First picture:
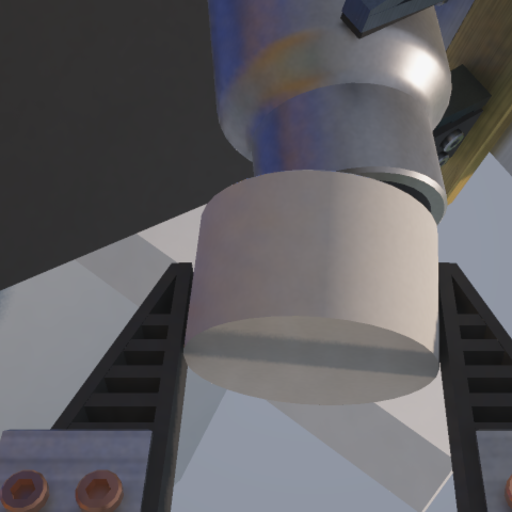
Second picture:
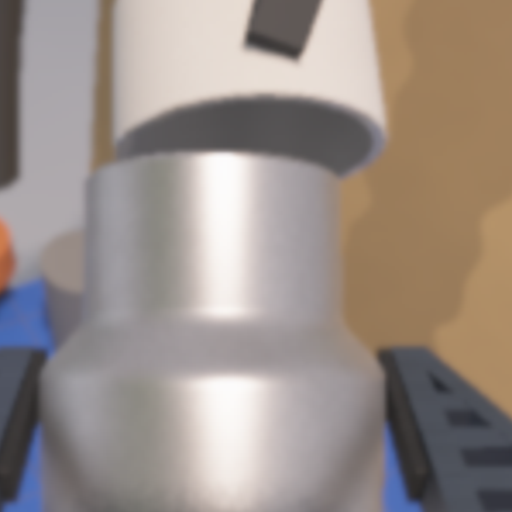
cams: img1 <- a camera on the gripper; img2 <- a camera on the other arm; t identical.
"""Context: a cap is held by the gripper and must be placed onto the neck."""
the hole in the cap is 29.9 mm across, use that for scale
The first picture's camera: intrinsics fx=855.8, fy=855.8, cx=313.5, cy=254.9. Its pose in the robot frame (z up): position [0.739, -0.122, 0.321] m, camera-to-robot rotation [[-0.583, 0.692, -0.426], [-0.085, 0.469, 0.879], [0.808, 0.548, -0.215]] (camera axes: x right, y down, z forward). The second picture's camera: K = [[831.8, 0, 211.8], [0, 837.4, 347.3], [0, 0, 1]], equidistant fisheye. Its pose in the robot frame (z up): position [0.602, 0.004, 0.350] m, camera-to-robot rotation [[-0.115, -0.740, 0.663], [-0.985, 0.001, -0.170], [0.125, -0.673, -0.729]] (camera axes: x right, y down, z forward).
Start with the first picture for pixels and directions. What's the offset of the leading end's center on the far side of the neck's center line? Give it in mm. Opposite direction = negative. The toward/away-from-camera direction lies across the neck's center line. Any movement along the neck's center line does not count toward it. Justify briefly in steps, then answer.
The first picture: leading end at (318, 232), neck at (354, 222)
The second picture: leading end at (251, 153), neck at (212, 179)
Let g be the gap along the axis, d the offset away from the first picture's camera, and s the offset to the right in the first picture
s ≈ -5.3 mm
In the first picture it looks 0.6 mm out along the axis: 0.87 g + 0.49 d + 0.01 s = 0.6
In the second picture it looks 4.7 mm across the axis (right is positive): -0.94 d + 0.35 s = 4.7
Solving: g = 4.7 mm, d = -7.0 mm
So: -7.0

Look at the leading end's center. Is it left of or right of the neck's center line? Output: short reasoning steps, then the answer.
Leading end at (318, 232), neck at (354, 222)
Gap along the axis ≈ 4.6 mm
Pushed straight on, it lands at (314, 204)
Its miss has a component of 36.1 px left
Scale that way ≈ 6.84 px/mm
Offset = 36.1 / 6.84 = 5.3 mm
So: Left

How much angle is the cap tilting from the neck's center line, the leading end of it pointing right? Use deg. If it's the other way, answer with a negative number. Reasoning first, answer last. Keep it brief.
Leading end at (318, 232)
10 mm back along its center line: (314, 297)
If it were straight, that would be at (327, 297)
The difference has a component of 12.8 px left
At about 7.41 px/mm, that's 12.8 / 7.41 = 1.7 mm
Its back end leans asin(1.7 / 10) = 10° that way, so its leading end points right
So: 10

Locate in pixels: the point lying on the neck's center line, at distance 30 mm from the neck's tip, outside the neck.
(385, 416)

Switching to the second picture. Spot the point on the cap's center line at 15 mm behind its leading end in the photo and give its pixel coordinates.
(243, 46)

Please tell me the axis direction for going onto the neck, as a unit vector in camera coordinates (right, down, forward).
[0.00, 1.00, 0.01]

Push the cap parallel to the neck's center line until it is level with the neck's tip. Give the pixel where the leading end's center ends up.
(251, 191)

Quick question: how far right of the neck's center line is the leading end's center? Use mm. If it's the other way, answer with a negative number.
4.5

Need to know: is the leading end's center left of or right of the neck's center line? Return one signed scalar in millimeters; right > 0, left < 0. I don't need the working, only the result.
4.5

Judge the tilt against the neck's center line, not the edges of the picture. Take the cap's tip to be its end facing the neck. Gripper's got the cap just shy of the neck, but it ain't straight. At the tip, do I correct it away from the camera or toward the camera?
Away

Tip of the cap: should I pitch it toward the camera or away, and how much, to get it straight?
Away, 10°
